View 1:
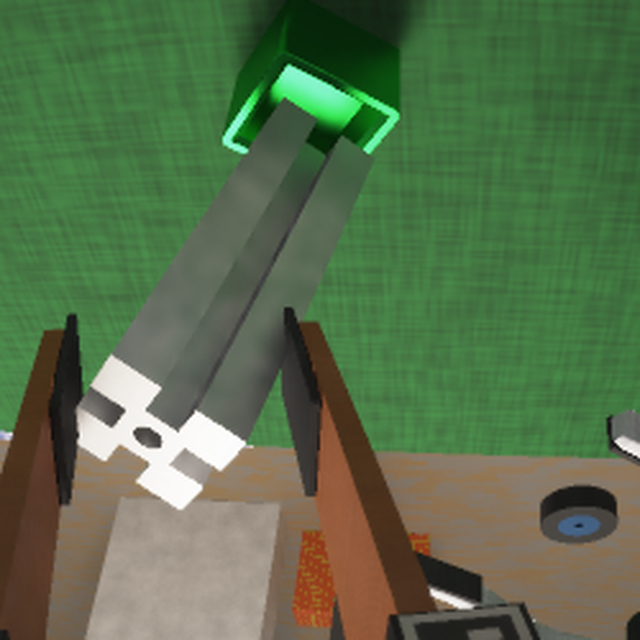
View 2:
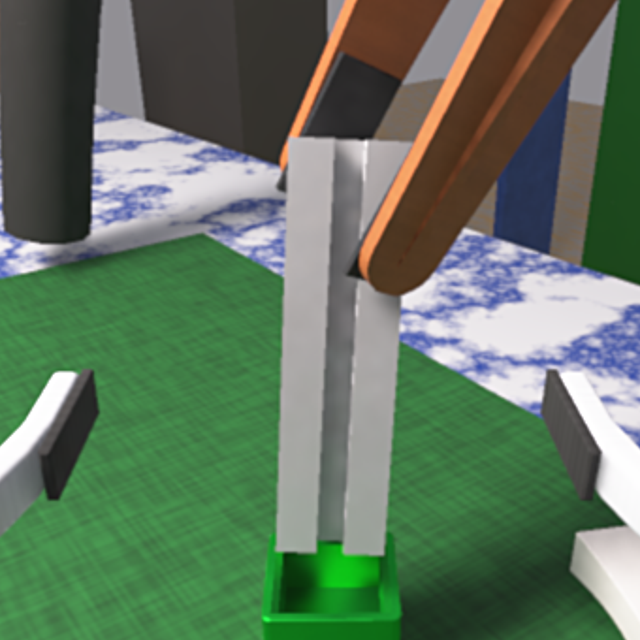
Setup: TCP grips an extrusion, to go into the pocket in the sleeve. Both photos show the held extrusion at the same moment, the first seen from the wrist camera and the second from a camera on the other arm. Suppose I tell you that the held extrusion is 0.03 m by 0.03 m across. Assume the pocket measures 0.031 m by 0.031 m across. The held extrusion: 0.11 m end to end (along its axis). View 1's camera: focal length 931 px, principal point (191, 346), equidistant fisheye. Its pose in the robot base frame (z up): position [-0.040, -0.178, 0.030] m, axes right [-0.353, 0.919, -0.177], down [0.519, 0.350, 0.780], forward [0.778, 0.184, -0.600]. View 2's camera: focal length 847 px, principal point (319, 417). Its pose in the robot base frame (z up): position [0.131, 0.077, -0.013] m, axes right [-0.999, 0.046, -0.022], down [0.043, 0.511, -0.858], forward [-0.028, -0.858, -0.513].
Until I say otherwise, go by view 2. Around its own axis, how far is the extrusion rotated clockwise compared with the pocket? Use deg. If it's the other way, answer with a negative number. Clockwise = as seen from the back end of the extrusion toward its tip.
-1
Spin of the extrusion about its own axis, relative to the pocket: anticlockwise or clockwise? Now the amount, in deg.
1 degree anticlockwise
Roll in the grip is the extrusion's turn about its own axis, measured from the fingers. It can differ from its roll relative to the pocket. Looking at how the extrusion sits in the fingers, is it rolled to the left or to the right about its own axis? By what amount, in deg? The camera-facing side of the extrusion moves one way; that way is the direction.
27 degrees left
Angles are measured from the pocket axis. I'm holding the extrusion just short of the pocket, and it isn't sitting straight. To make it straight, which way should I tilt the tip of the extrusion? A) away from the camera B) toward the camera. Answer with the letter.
A
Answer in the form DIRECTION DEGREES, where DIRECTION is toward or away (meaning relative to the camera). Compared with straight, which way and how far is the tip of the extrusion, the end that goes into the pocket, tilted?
toward 14
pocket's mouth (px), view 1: (308, 128)
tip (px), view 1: (302, 163)
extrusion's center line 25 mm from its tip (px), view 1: (276, 210)
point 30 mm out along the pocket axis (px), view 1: (298, 196)
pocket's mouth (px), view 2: (331, 572)
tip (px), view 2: (329, 530)
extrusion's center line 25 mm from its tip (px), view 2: (333, 450)
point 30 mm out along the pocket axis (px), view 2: (329, 492)
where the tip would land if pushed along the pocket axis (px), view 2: (330, 572)
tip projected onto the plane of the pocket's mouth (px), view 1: (307, 128)
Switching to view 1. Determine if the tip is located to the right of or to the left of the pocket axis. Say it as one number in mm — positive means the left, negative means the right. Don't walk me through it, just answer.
0.2
